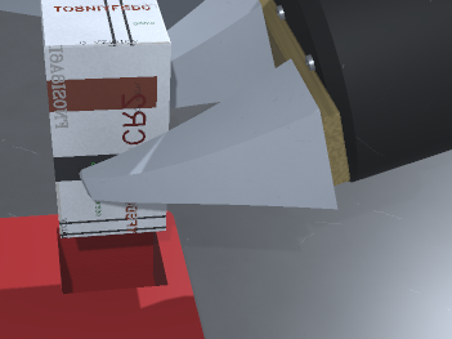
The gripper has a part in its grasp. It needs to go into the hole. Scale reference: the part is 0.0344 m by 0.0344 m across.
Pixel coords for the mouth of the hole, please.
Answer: (110, 255)

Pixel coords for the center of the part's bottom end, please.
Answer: (108, 203)

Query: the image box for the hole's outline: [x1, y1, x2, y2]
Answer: [56, 220, 168, 294]

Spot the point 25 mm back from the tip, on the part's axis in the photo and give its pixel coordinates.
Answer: (106, 141)

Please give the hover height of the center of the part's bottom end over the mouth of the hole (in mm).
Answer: 27.6 mm

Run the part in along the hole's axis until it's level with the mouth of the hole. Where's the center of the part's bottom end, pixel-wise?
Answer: (110, 264)

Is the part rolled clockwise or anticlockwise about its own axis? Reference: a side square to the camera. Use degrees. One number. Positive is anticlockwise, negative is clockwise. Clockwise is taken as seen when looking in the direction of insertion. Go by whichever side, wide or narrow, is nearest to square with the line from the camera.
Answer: 4.4

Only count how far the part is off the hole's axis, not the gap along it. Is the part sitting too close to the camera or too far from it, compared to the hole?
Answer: Too close

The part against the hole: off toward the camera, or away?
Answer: toward the camera

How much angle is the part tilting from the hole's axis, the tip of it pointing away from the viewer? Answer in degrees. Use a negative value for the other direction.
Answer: 0.0

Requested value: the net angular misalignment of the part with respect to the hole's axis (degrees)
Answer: 0.0 degrees
